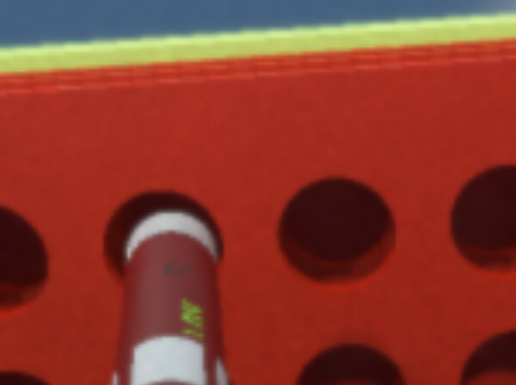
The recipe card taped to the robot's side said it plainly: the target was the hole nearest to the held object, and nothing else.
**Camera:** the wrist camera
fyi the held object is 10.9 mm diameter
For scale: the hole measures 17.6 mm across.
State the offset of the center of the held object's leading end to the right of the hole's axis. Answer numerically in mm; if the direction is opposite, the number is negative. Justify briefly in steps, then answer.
Leading end at [172, 252], hole at [163, 248]
Gap along the axis ≈ 30.5 mm
Pushed straight in, it lands at [194, 204]
Its miss has a component of 33.6 px to the right
Scale that way ≈ 6.89 px/mm
Offset = 33.6 / 6.89 = 4.9 mm
Answer: 4.9
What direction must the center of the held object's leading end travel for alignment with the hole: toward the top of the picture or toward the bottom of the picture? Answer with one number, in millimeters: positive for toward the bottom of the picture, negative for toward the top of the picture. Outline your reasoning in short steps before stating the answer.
Leading end at [172, 252], hole at [163, 248]
Gap along the axis ≈ 30.5 mm
Pushed straight in, it lands at [194, 204]
Its miss has a component of 44.4 px toward the top of the picture
Scale that way ≈ 6.69 px/mm
Offset = 44.4 / 6.69 = 6.6 mm
Answer: 6.6
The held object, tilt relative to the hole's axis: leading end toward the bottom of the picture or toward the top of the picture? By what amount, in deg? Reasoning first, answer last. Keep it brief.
Leading end at [172, 252]
30 mm back along its center line: [171, 334]
If it were straight, that would be at [141, 318]
The difference has a component of 17.8 px toward the bottom of the picture
At about 9.11 px/mm, that's 17.8 / 9.11 = 2.0 mm
Its back end leans asin(2.0 / 30) = 4° that way, so its leading end points toward the top of the picture
Answer: 4° up
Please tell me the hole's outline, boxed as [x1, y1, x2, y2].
[102, 190, 223, 306]
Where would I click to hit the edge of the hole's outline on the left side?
[102, 249]
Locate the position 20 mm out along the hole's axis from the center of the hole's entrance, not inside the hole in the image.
[146, 283]
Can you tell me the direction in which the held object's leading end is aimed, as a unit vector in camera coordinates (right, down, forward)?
[-0.17, -0.34, 0.92]
